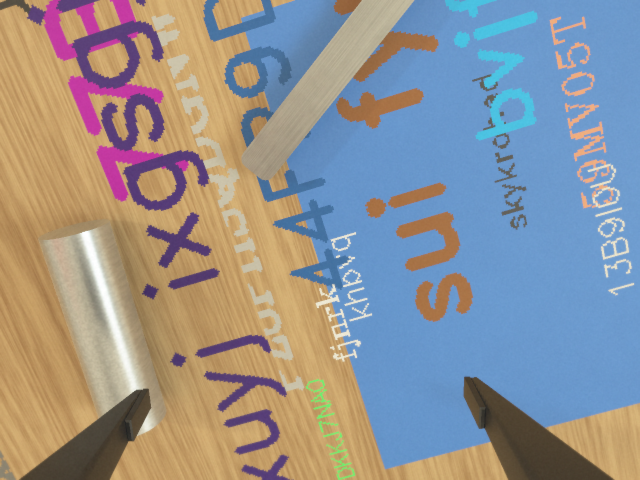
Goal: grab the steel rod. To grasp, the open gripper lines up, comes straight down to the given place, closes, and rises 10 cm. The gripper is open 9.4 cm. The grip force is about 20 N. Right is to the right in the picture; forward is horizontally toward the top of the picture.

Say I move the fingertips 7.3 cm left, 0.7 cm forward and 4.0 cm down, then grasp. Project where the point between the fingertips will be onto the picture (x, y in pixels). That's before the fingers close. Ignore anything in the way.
[109, 316]

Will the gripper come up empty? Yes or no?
No

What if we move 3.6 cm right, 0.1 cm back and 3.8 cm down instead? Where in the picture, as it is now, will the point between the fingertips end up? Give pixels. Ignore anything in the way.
[407, 339]
